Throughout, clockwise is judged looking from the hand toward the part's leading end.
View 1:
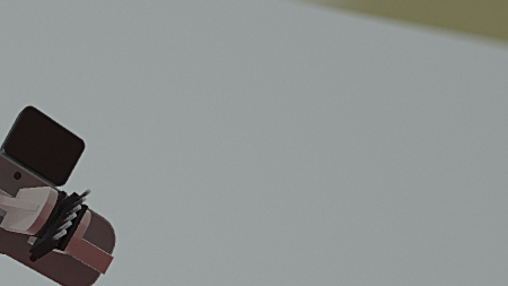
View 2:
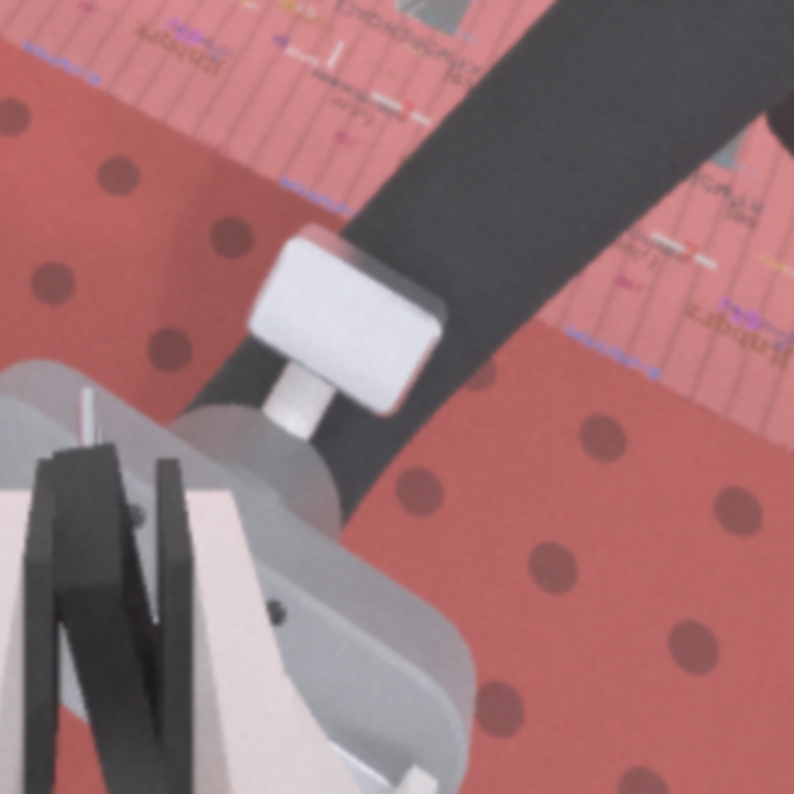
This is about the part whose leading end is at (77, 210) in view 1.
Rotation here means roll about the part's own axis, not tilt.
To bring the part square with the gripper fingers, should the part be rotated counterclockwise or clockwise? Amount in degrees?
Clockwise, 9.4°
